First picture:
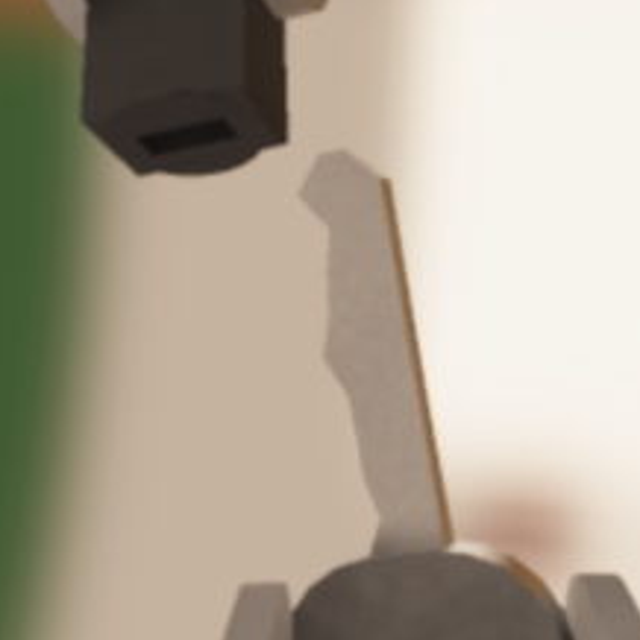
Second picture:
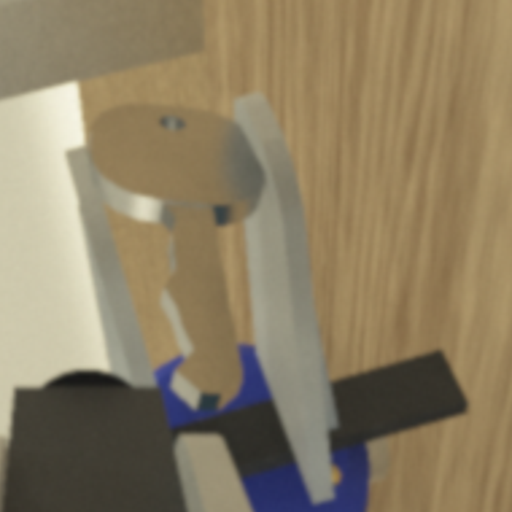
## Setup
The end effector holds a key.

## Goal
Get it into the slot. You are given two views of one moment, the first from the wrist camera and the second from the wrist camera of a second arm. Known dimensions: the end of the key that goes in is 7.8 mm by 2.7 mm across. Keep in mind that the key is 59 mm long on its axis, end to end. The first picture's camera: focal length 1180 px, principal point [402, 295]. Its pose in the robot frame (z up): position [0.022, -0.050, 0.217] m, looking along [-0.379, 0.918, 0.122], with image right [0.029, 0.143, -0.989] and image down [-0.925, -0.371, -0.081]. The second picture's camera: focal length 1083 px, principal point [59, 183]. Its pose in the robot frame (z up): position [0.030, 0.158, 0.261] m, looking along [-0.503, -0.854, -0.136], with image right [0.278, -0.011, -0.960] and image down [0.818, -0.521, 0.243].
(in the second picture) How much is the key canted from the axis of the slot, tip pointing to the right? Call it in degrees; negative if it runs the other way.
-4
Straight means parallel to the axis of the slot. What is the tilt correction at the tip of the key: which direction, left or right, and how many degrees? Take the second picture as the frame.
Right, 4°
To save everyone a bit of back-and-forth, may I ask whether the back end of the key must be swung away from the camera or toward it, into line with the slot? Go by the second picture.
Away
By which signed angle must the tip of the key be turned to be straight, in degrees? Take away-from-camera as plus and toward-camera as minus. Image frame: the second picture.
-21°
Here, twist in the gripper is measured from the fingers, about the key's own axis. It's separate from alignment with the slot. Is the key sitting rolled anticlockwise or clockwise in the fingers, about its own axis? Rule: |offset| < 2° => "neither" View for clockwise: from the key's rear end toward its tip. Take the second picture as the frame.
anticlockwise
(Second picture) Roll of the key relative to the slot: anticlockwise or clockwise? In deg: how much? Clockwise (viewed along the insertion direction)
6° anticlockwise
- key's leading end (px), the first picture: [336, 153]
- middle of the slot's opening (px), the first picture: [187, 136]
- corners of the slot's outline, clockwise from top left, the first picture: [135, 137], [223, 117], [239, 136], [153, 155]
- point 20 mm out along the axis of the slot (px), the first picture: [185, 346]
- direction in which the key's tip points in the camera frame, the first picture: [-0.17, -0.98, 0.06]
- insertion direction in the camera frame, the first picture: [-0.07, -0.91, 0.41]
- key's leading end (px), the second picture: [208, 402]
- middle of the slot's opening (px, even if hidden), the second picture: [87, 429]
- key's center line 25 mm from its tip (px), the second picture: [187, 256]
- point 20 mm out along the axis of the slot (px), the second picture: [83, 354]
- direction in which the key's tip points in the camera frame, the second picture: [-0.01, 0.58, -0.82]
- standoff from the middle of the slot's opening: 4 mm
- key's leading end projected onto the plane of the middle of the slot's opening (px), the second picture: [214, 419]
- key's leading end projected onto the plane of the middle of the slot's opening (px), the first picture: [334, 112]
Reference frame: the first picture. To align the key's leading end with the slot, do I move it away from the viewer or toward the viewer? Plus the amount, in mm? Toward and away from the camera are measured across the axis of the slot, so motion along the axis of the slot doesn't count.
4 mm away
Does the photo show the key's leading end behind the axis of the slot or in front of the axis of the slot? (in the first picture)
in front
